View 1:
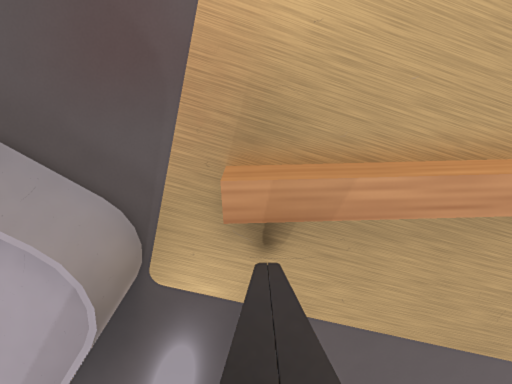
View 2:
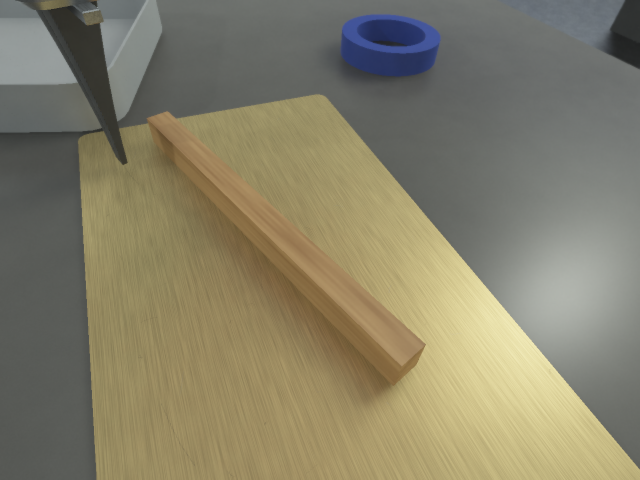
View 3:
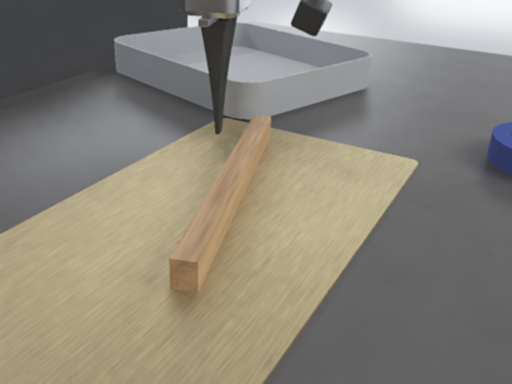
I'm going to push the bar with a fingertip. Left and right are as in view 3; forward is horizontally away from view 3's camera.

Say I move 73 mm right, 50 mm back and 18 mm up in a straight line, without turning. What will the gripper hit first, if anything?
The bar
